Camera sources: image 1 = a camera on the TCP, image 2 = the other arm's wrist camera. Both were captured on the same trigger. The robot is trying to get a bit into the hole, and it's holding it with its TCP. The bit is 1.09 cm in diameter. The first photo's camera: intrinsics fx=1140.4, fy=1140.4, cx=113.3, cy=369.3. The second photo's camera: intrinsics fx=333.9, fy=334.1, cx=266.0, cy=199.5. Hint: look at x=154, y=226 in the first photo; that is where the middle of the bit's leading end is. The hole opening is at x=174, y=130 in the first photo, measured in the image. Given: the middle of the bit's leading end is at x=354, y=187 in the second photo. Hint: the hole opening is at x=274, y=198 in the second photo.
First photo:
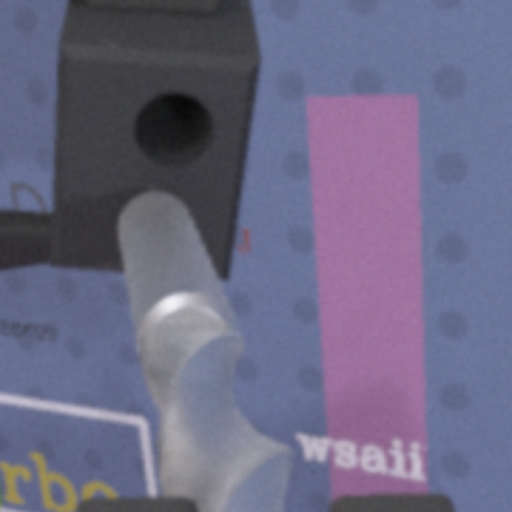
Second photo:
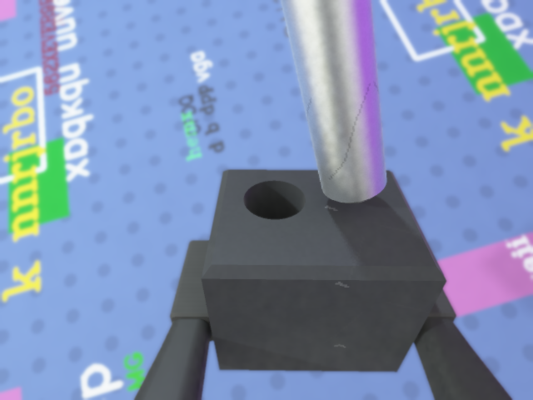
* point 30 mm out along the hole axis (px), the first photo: x=174, y=231
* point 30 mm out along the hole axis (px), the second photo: x=277, y=17
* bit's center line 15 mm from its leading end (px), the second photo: x=341, y=107
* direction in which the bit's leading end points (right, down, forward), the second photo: [0.27, 0.78, 0.56]
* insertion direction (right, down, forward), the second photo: [0.00, 0.78, 0.63]
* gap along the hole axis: 3.8 mm
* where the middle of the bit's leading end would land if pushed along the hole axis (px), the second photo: x=350, y=204
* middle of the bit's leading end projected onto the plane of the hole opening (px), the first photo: x=155, y=214
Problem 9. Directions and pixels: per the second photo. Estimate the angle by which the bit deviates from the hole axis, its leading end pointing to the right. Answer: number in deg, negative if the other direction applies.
16
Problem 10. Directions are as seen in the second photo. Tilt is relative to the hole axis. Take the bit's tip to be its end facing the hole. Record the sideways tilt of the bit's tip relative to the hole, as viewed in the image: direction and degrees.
Right, 16°
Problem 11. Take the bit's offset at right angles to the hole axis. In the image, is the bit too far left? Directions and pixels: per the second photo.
No
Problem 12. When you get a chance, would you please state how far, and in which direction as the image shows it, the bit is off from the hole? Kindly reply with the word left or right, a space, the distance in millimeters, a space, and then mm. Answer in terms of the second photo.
right 13.9 mm
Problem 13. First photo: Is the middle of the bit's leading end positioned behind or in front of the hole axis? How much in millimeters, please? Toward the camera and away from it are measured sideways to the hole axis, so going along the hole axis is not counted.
13.7 mm behind
